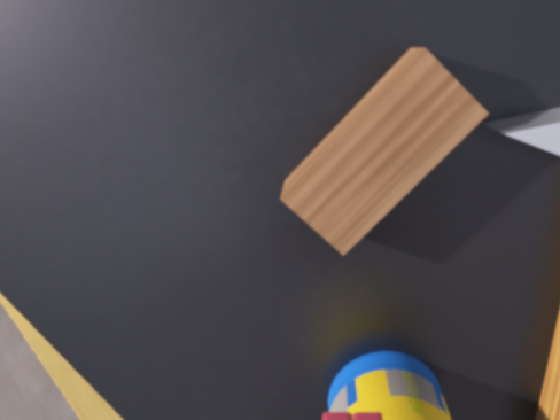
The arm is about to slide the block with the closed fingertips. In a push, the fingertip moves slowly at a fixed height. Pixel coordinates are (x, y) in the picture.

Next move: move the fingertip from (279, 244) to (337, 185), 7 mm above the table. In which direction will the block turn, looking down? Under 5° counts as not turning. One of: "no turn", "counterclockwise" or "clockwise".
no turn
